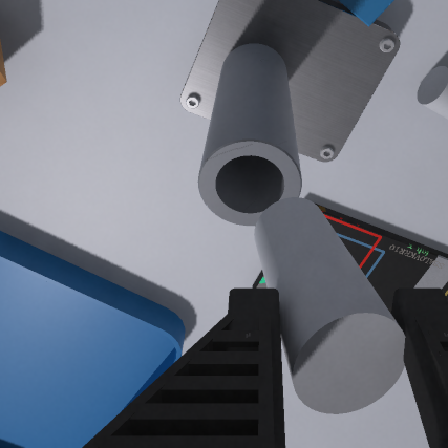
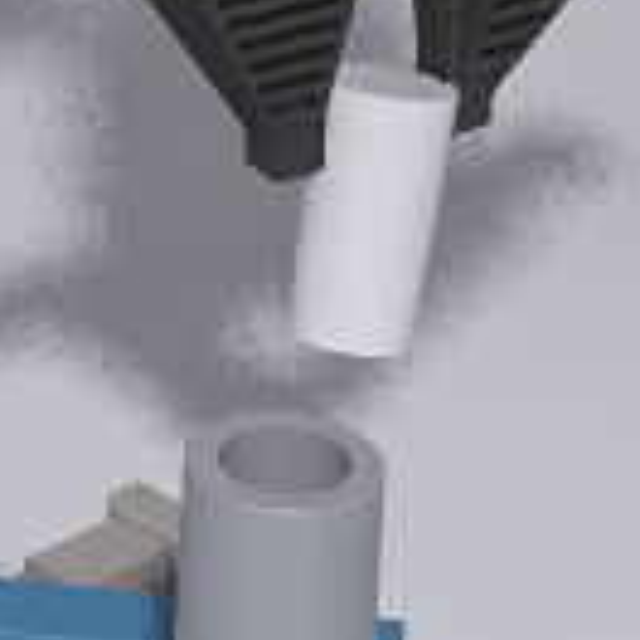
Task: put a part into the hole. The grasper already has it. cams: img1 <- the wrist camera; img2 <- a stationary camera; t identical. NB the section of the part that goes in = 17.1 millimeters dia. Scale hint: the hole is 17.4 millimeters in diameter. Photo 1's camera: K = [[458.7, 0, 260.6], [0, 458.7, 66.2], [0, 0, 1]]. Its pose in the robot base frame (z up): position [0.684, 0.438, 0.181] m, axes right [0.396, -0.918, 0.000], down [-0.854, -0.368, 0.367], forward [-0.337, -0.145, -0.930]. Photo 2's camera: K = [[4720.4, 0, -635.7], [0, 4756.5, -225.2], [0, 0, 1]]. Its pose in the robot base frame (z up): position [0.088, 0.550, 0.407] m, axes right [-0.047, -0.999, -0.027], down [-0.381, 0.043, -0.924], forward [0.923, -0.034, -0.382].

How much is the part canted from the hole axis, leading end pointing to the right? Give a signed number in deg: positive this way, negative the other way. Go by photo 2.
-5
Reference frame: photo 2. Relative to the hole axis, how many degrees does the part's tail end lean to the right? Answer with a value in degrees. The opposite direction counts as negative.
+5
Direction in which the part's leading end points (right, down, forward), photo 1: [-0.21, -0.24, 0.95]
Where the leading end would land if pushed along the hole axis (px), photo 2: (343, 443)
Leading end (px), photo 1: (290, 230)
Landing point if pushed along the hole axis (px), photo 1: (286, 186)
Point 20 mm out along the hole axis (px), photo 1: (247, 243)
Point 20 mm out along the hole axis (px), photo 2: (292, 324)
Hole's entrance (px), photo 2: (284, 459)
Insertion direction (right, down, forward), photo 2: [0.03, 0.92, 0.38]
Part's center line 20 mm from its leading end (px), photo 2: (371, 188)
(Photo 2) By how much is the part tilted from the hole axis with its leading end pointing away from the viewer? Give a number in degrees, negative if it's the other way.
-13
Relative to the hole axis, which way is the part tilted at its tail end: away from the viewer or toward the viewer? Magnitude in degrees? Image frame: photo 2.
13 deg away
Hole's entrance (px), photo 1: (250, 185)
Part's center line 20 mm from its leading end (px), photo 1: (320, 296)
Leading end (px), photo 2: (349, 336)
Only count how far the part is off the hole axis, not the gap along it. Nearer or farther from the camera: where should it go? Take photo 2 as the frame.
nearer
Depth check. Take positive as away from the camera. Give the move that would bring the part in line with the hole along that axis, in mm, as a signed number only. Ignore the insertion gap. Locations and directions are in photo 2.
-5.4
